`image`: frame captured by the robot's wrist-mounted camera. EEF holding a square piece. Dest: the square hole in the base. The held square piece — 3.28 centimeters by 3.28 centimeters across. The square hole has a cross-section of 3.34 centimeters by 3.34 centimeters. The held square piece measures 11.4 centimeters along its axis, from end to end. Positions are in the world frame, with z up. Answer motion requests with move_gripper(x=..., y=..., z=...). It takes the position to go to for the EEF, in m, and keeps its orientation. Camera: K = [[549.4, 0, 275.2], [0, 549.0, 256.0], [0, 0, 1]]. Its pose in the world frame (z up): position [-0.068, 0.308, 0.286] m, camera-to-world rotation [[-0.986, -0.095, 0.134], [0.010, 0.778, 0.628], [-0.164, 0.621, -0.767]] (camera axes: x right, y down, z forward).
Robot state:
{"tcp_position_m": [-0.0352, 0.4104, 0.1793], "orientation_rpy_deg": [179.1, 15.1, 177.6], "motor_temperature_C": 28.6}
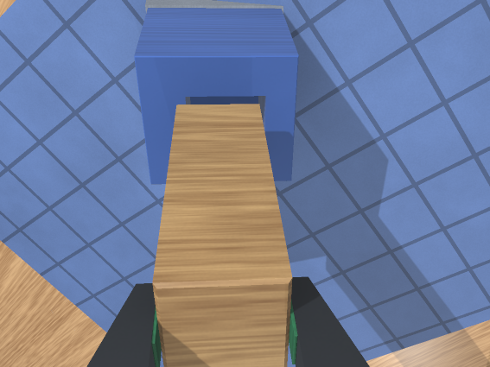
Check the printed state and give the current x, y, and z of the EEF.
[-0.0352, 0.4104, 0.1793]

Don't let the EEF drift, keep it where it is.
move_gripper(x=-0.0352, y=0.4104, z=0.1793)

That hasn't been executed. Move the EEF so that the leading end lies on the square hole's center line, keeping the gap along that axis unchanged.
move_gripper(x=-0.0383, y=0.4124, z=0.1785)
